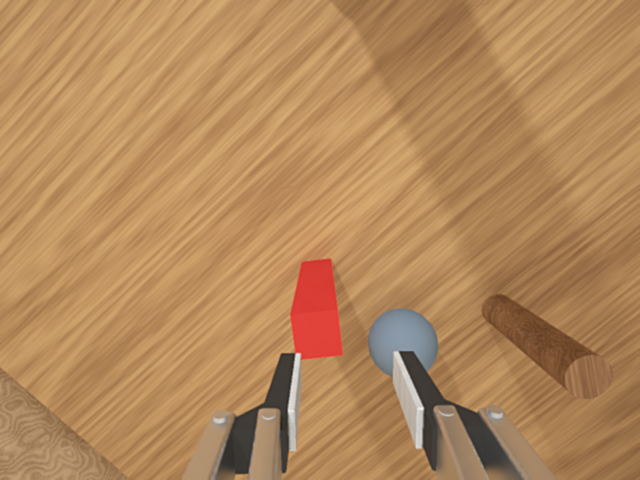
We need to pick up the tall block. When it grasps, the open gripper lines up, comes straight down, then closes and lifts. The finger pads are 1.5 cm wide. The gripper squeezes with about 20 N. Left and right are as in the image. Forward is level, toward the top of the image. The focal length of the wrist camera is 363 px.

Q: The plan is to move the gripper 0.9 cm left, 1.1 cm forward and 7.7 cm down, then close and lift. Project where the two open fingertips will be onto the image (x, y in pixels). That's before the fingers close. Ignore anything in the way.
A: [292, 290] and [355, 289]

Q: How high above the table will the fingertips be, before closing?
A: 7.3 cm

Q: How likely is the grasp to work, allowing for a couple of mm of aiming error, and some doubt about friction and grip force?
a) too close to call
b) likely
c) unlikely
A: b
